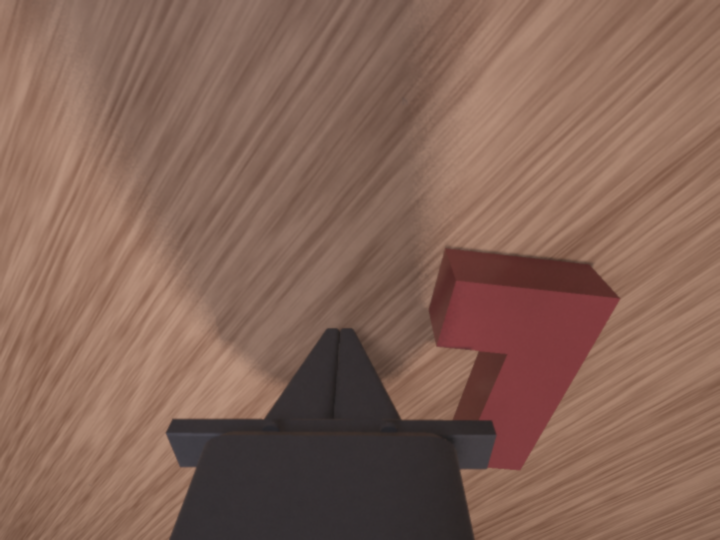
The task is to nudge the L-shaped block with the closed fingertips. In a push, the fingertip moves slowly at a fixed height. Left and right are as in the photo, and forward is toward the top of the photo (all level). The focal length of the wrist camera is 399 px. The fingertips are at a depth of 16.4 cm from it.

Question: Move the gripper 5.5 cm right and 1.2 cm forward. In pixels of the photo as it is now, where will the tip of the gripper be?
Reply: [479, 316]

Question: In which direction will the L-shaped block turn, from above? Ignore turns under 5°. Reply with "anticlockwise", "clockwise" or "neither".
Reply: clockwise

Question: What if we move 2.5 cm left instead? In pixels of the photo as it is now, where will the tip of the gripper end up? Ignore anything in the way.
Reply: [279, 337]
